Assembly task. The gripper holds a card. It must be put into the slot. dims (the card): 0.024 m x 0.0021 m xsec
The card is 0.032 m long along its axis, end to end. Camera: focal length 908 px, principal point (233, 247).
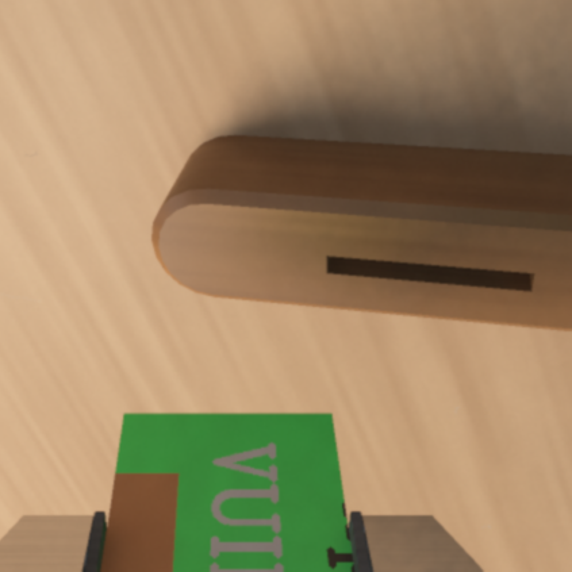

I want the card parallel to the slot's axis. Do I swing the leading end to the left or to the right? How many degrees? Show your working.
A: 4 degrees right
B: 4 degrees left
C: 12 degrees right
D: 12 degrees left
Leading end at (228, 419)
20 mm back along its center line: (227, 560)
If it were straight, that would be at (183, 558)
The difference has a component of 44.2 px to the right
At about 10.25 px/mm, that's 44.2 / 10.25 = 4.3 mm
Its back end leans asin(4.3 / 20) = 12° that way, so its leading end points to the left
Final answer: C
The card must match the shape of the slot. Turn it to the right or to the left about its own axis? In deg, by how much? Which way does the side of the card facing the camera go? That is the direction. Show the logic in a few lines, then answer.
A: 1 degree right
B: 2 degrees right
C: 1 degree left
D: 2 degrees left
Across its leading end, its midline runs from (124, 419) to (331, 419)
Matched to the slot, that would run from (124, 422) to (331, 415)
So it's rolled about 2° to the right
Final answer: D
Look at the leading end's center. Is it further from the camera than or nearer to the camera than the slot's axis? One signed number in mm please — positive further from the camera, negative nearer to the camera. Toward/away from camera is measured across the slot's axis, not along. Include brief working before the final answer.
Leading end at (228, 419), slot at (427, 273)
Gap along the axis ≈ 17.7 mm
Pushed straight in, it lands at (257, 327)
Its miss has a component of 88.0 px further from the camera
Scale that way ≈ 6.42 px/mm
Offset = 88.0 / 6.42 = 13.7 mm
Final answer: 13.7
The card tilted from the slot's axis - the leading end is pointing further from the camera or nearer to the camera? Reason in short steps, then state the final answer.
If it were straight, the card would be seen about 45° from end-on
It's seen about 42° from end-on
Its back end leans 45 - 42 = 3° nearer to the camera, so its leading end points further from the camera
Final answer: further
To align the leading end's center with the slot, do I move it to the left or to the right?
right
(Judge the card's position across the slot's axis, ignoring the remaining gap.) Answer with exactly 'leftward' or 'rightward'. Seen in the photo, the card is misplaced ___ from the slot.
leftward
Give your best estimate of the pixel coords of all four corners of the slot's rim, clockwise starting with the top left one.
(326, 255), (534, 273), (531, 291), (326, 273)
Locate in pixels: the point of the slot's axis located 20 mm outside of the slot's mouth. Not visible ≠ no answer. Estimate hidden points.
(420, 380)
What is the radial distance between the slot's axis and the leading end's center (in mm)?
23.8 mm
